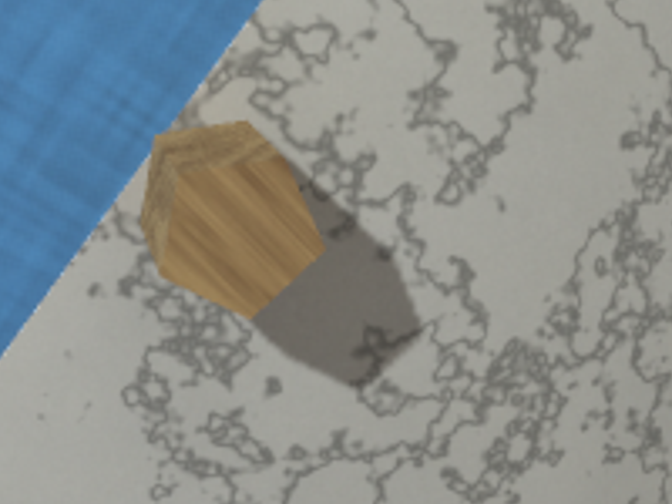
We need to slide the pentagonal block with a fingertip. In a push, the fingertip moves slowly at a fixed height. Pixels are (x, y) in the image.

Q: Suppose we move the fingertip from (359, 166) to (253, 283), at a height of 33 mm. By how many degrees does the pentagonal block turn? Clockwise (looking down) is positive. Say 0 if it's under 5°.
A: 44
